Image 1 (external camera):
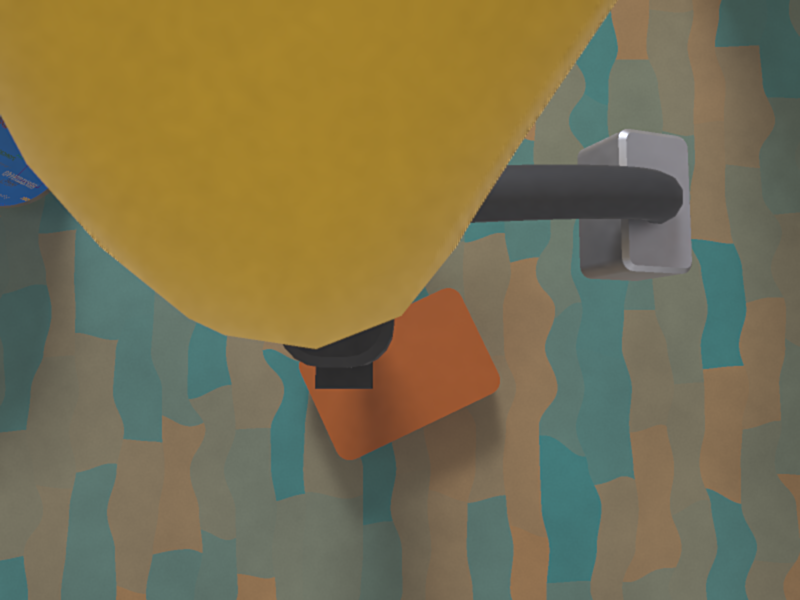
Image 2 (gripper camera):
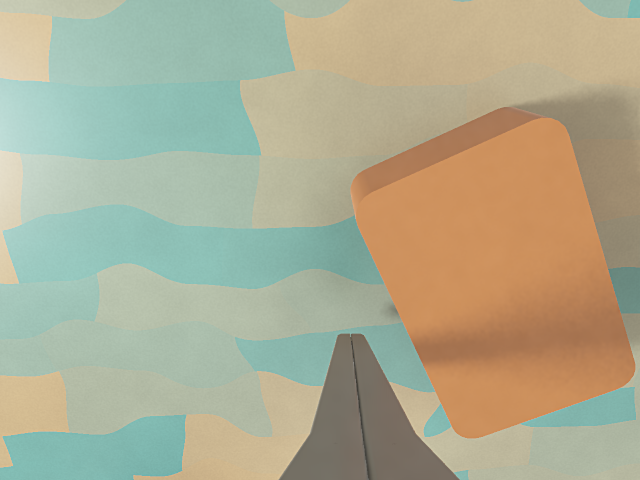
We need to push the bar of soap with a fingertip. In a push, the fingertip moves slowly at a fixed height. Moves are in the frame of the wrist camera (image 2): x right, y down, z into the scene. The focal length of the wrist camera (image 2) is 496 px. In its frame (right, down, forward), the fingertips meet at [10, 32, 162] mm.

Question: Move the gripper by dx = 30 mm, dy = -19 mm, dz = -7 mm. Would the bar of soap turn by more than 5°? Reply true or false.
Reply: true

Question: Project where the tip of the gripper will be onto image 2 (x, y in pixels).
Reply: [448, 281]

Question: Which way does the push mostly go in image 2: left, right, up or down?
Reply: right

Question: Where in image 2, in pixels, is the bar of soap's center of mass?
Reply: [489, 278]

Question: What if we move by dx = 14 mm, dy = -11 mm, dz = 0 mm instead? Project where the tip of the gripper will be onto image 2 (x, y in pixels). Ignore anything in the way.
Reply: [391, 304]

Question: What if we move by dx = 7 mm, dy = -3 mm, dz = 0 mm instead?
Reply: [371, 329]
